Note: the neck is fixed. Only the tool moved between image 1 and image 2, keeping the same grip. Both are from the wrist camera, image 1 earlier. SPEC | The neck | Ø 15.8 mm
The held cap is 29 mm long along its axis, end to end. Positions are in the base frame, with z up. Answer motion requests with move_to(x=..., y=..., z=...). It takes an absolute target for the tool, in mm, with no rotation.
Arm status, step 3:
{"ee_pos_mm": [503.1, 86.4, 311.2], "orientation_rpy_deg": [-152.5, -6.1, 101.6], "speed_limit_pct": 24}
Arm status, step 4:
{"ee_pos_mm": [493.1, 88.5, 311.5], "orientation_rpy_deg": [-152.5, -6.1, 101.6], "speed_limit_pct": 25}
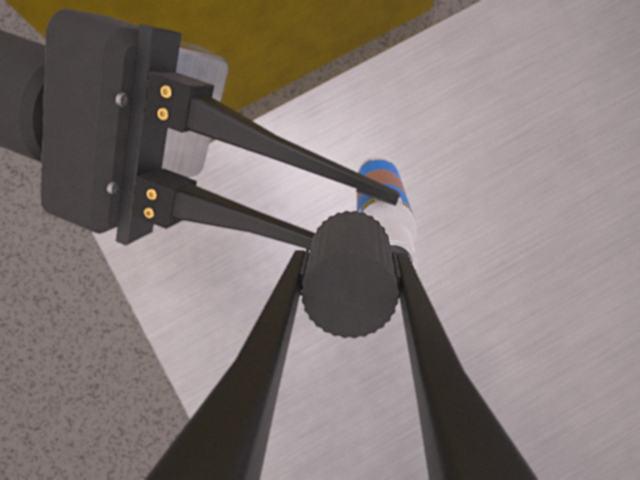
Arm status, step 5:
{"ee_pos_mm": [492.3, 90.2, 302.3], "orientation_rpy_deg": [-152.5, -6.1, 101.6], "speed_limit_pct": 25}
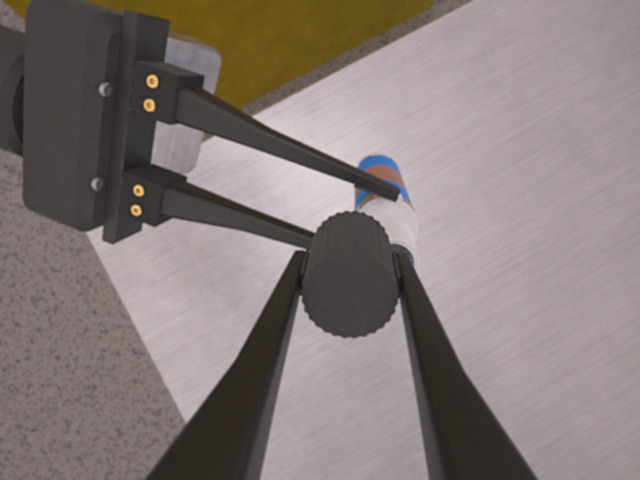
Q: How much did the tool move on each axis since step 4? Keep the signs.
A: [-0.8, 1.7, -9.2]
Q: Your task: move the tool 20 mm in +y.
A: move_to(x=492.3, y=110.2, z=302.3)
